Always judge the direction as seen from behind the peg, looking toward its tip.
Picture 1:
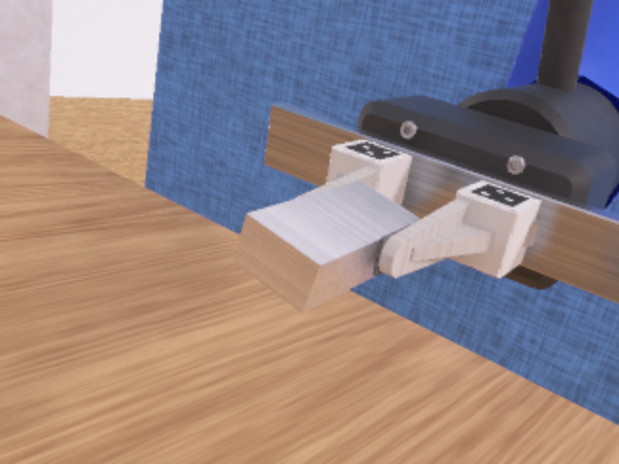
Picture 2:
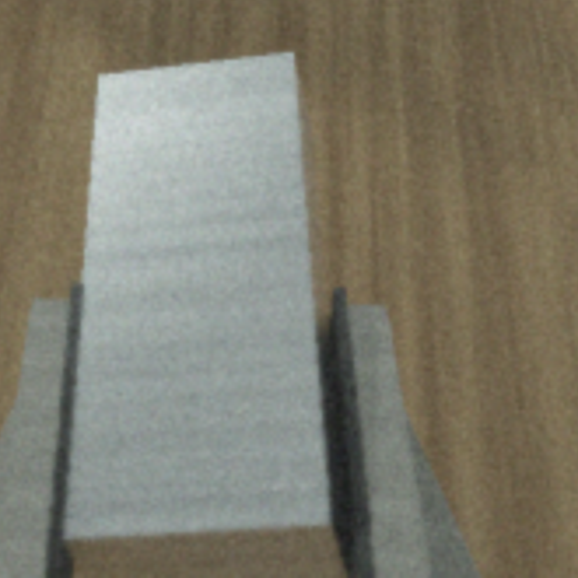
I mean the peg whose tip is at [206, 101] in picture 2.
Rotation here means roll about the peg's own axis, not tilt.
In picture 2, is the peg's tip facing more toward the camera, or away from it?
Away
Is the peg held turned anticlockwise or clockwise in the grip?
Anticlockwise
